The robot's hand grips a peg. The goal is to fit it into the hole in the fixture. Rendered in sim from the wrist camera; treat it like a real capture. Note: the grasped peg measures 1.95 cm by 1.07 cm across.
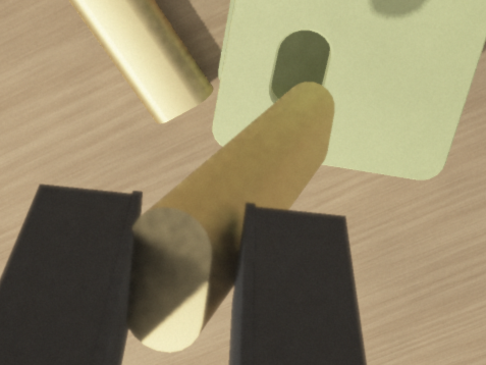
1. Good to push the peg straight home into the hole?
Not yet. Swing the peg's back end 14° right and 15° farther from the camera, pivoting on its tip. Twist it 3° clockwise, as seen from its back end. Then push it straight in.
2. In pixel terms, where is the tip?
(306, 127)
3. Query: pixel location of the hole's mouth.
(300, 72)
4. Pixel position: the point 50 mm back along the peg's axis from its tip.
(238, 201)
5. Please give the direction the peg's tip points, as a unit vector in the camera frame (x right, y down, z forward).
[0.27, -0.24, 0.93]
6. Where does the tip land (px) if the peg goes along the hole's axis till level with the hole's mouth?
(300, 72)
